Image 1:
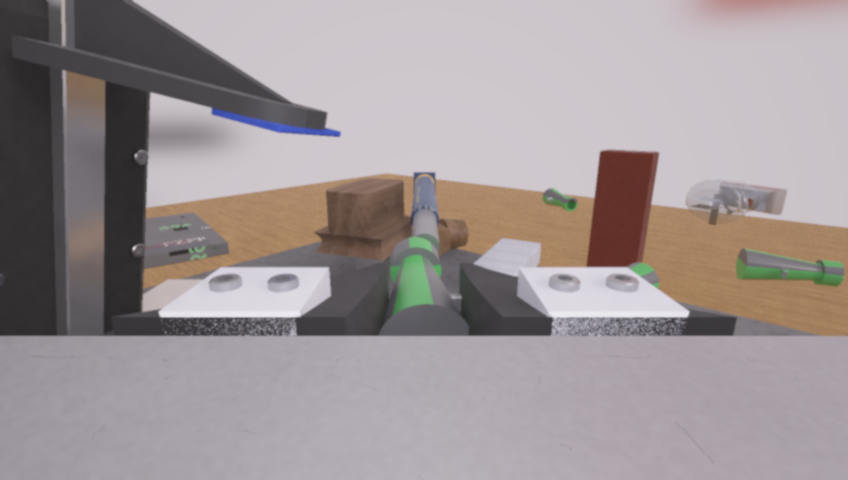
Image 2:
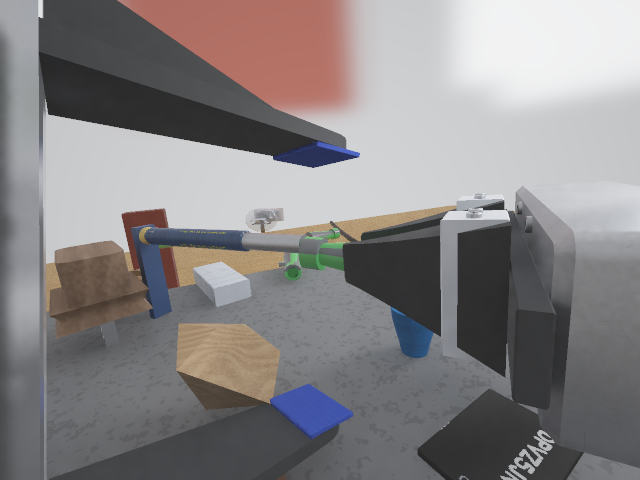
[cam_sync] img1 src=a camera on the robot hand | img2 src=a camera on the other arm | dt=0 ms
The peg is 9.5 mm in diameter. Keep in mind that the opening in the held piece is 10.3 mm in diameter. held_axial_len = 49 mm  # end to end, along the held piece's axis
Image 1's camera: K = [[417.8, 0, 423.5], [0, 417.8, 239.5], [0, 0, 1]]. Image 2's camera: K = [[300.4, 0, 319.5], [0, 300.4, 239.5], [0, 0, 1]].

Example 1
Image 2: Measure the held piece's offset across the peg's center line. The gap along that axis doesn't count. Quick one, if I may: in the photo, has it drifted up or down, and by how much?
Down, 3.9 mm
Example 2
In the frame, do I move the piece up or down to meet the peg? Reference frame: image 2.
up
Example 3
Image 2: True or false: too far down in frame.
True
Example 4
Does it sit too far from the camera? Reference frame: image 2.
No.
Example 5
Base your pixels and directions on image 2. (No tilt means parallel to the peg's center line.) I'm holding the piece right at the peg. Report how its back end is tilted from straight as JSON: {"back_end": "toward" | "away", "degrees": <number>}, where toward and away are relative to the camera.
{"back_end": "away", "degrees": 5}
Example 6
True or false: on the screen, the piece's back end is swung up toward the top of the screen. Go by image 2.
False
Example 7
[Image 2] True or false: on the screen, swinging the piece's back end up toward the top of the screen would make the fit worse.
False
